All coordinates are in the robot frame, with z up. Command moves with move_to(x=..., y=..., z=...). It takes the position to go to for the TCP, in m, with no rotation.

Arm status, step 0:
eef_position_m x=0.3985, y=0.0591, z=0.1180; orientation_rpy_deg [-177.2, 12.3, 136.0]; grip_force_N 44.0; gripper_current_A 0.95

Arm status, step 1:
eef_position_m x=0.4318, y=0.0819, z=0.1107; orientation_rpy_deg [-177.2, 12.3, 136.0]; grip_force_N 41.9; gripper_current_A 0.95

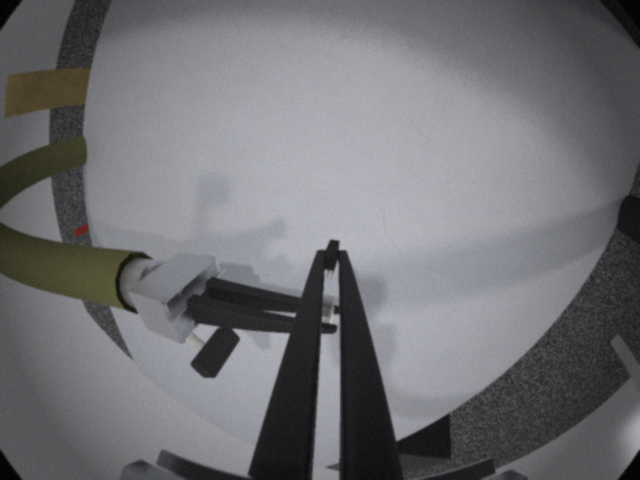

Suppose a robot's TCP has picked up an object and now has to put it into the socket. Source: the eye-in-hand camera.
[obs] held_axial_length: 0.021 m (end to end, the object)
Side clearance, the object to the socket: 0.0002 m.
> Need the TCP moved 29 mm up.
move_to(x=0.4318, y=0.0819, z=0.1397)
